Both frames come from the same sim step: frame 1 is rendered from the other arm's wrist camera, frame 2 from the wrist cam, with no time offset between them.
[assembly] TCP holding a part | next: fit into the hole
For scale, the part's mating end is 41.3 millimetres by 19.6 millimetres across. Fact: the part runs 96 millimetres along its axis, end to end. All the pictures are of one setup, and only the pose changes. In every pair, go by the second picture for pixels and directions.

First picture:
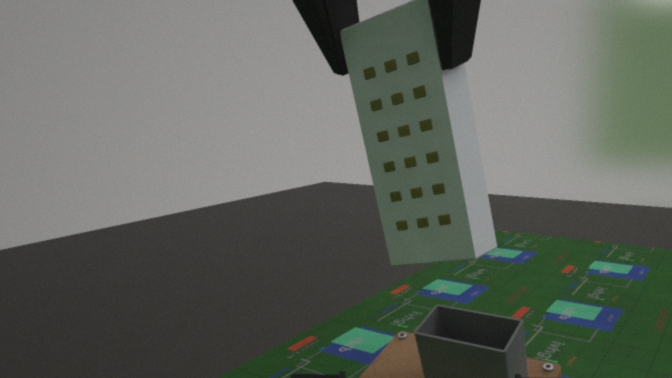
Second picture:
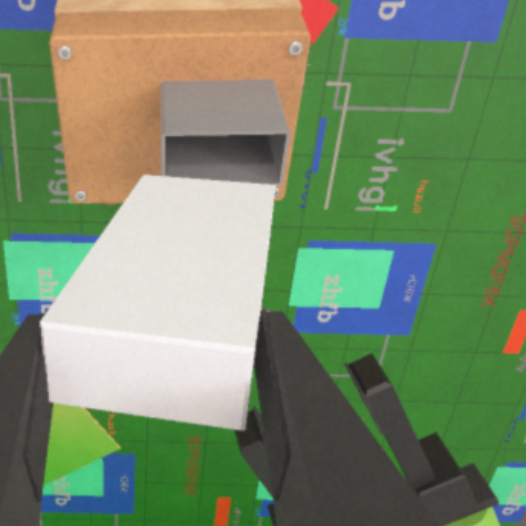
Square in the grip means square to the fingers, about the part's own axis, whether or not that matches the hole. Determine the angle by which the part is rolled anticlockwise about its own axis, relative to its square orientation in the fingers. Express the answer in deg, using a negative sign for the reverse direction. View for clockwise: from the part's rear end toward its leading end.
-2
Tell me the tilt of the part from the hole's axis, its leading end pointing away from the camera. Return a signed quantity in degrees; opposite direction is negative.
18

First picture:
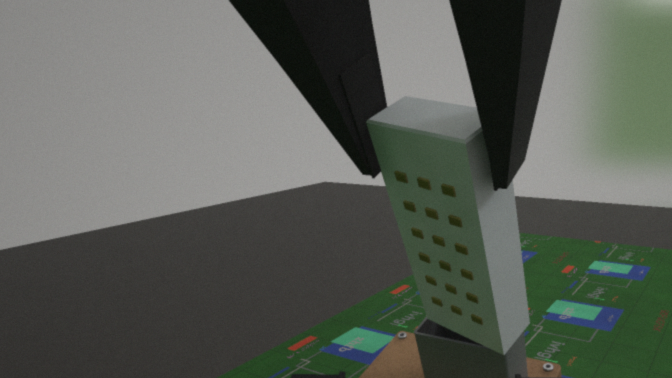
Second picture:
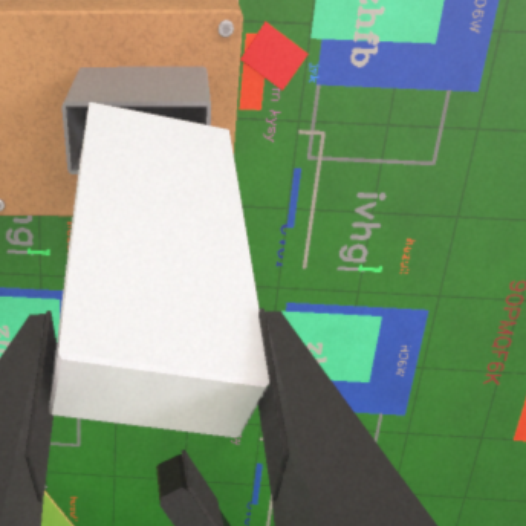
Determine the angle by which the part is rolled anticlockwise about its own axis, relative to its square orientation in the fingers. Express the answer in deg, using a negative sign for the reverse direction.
-13
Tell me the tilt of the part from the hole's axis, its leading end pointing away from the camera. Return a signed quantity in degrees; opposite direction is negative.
-10
